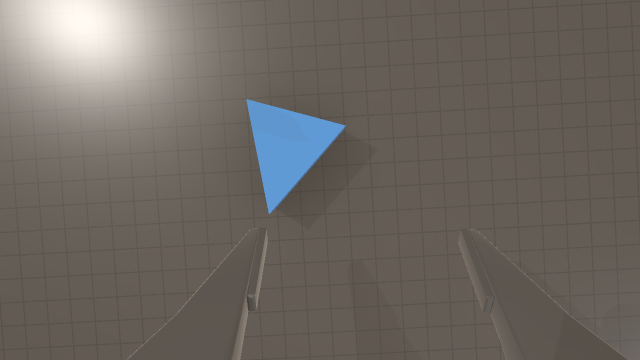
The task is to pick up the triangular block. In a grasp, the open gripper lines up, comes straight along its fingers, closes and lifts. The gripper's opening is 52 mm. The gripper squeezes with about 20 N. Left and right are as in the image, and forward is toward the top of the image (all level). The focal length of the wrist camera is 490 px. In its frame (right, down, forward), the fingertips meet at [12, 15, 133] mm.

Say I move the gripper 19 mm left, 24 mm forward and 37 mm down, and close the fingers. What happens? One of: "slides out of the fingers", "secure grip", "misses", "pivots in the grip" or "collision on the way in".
secure grip
